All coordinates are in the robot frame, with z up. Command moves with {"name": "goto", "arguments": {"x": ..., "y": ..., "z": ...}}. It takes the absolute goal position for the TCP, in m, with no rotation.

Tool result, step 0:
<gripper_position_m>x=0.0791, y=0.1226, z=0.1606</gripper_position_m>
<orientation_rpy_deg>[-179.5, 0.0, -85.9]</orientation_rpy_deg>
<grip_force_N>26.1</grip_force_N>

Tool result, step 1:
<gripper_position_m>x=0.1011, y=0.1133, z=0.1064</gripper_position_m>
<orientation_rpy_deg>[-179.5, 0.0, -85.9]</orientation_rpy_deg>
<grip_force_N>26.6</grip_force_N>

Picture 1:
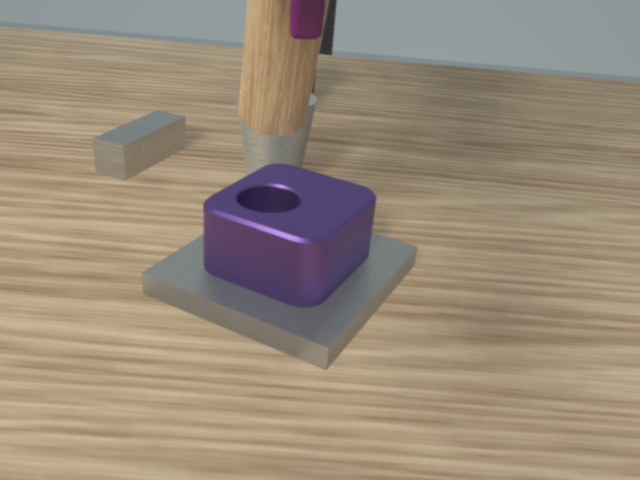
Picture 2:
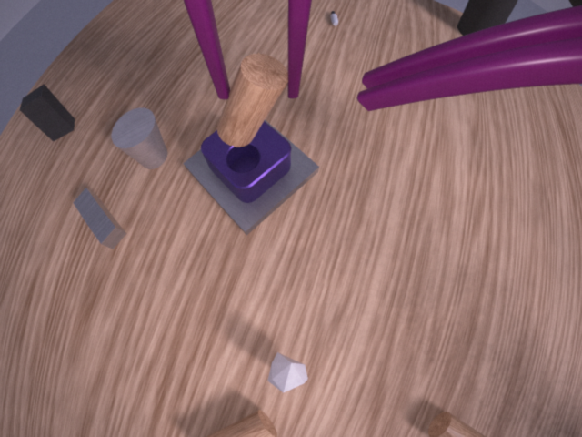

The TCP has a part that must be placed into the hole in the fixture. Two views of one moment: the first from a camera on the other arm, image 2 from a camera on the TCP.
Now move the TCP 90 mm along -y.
{"name": "goto", "arguments": {"x": 0.1011, "y": 0.0233, "z": 0.1064}}
